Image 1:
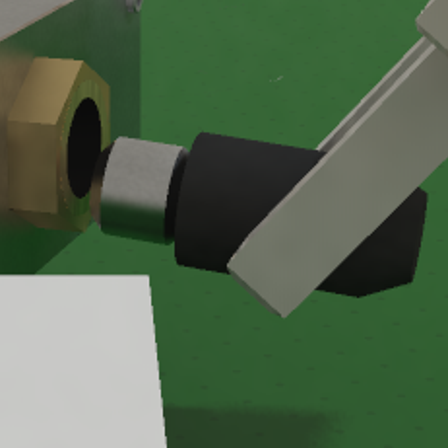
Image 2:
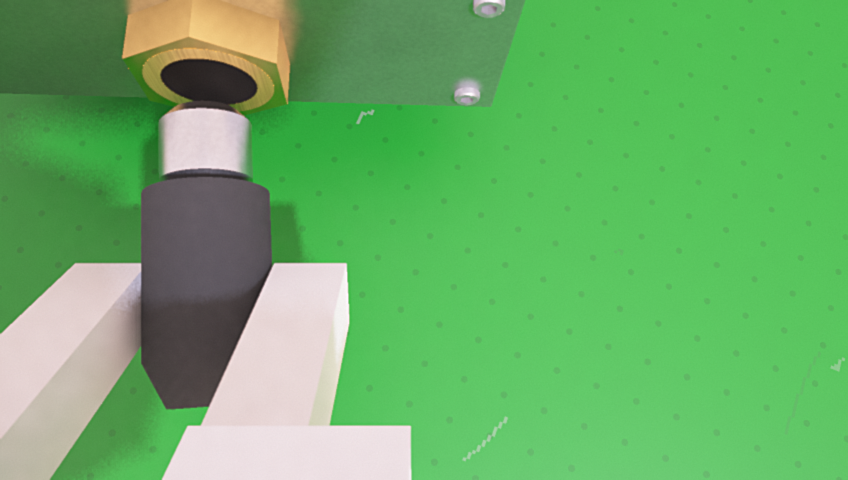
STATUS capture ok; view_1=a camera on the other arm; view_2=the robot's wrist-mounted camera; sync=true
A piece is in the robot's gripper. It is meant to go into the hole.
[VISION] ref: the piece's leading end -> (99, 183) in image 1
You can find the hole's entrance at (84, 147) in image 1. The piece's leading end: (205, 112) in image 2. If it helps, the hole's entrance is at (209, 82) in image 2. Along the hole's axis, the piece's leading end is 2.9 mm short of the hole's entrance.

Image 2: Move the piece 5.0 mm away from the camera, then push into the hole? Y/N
No. That move goes the wrong way. Tilt the piece's tail end 6° left and 4° toward the camera, pivoting on its leading end. Move the piece 5.0 mm toward the camera. Then push it straight in.
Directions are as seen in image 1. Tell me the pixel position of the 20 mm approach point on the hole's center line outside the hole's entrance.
(213, 159)
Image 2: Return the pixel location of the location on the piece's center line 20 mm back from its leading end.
(207, 230)
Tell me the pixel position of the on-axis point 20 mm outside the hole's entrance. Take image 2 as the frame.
(198, 200)
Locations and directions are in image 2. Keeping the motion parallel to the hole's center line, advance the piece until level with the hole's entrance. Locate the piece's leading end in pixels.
(207, 96)
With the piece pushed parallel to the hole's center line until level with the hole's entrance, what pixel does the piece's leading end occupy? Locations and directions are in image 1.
(81, 181)
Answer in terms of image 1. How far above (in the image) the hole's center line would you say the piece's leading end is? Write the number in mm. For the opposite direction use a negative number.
-5.0
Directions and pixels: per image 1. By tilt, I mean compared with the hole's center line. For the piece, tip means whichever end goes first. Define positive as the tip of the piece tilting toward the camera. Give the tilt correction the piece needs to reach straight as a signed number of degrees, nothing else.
-6
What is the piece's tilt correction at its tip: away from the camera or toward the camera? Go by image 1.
The tip needs 6° away from the camera.
